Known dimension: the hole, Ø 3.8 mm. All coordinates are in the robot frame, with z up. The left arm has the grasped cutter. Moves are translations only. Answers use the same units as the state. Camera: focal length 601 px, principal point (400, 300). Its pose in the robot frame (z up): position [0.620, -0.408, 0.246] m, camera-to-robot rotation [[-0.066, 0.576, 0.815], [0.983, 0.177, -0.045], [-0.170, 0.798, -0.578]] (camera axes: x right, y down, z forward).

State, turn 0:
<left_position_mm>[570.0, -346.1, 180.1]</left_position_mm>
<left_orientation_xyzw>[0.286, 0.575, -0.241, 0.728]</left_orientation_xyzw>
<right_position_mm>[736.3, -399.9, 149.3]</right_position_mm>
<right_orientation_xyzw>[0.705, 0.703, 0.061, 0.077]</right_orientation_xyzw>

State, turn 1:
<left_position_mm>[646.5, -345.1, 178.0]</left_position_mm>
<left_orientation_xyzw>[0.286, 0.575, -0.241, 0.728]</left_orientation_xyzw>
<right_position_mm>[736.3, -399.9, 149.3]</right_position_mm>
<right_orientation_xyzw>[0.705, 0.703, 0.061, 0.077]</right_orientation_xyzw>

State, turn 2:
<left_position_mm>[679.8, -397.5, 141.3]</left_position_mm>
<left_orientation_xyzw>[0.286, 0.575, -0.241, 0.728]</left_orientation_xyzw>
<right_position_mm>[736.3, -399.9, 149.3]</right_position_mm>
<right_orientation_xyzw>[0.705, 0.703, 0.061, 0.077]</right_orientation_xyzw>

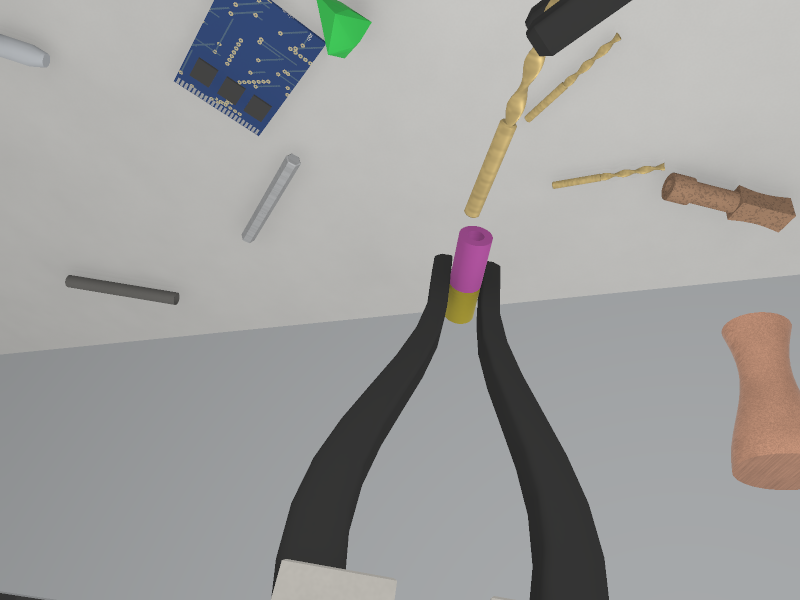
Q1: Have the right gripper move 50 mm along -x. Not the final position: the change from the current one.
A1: [-50.0, 0.0, 0.0]
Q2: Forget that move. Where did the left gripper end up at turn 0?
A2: [570.0, -346.1, 180.1]
